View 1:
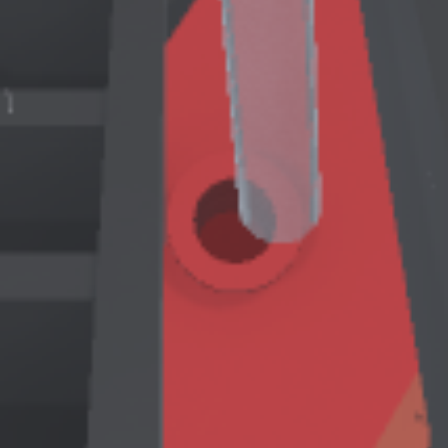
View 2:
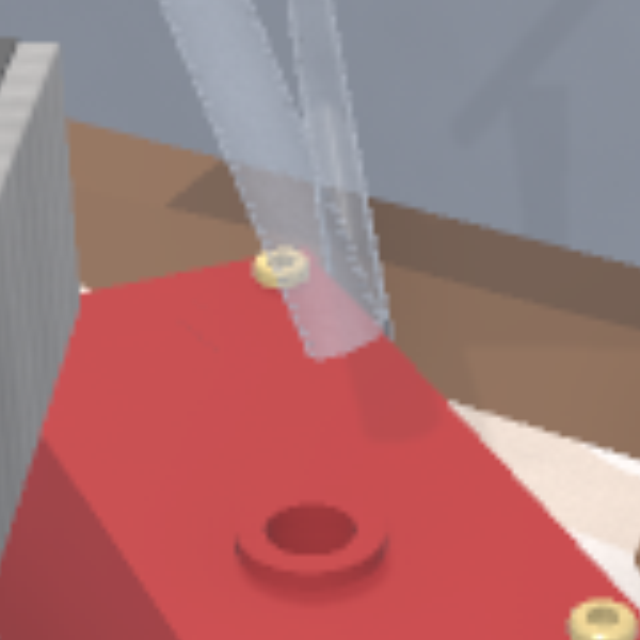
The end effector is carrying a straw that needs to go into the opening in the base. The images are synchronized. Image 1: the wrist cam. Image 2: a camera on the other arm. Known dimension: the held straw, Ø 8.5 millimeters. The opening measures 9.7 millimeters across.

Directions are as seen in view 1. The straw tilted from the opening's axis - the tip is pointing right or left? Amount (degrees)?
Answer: Right, 3°
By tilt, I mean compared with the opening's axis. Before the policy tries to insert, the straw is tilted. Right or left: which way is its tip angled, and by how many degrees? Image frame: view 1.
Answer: Right, 3 degrees
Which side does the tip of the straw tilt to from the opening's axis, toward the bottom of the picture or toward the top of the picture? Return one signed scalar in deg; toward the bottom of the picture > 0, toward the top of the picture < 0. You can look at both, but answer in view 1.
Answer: 24
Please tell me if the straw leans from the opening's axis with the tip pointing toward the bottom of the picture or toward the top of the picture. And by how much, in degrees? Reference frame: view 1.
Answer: Down, 24°
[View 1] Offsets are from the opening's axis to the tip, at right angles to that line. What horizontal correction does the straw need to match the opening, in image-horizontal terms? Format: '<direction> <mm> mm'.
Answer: left 4.4 mm
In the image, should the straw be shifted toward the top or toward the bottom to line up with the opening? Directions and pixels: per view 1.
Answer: Toward the top
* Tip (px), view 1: (279, 207)
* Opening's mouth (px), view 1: (234, 220)
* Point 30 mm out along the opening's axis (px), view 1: (239, 181)
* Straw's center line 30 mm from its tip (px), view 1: (269, 32)
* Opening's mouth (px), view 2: (310, 529)
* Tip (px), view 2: (346, 339)
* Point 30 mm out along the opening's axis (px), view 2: (312, 280)
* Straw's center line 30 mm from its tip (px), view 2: (236, 76)
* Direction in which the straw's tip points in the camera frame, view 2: [0.35, 0.90, 0.28]
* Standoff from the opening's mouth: 21.4 mm
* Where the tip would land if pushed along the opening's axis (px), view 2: (344, 513)
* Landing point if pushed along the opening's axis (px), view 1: (272, 232)
